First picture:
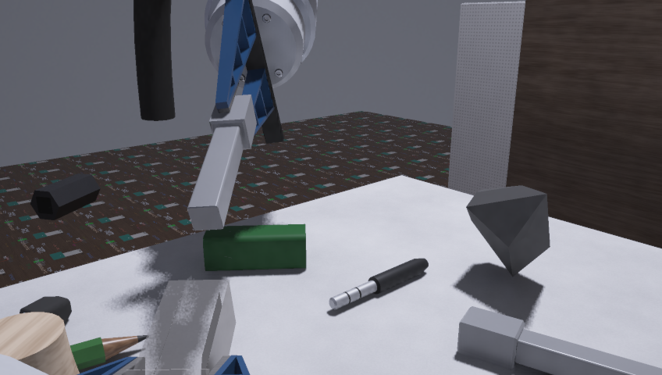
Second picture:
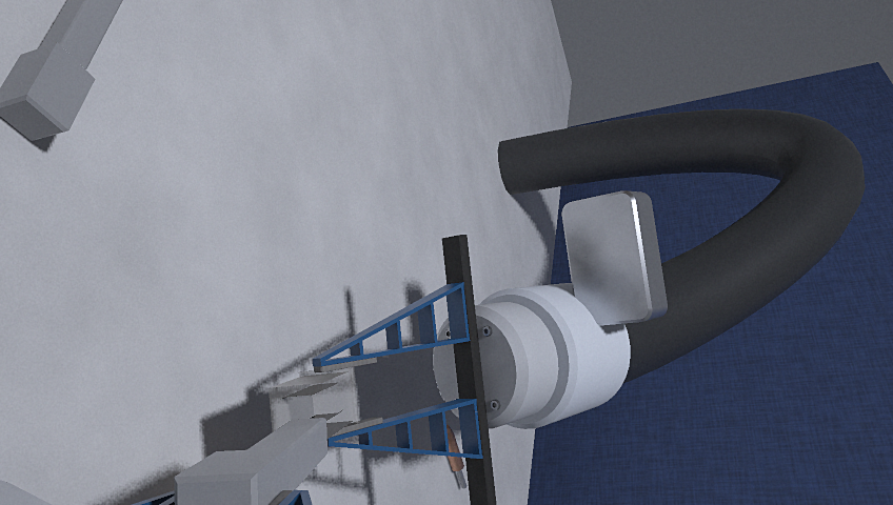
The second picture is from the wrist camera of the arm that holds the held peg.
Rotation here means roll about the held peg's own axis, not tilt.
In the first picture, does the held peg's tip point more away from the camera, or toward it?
Toward
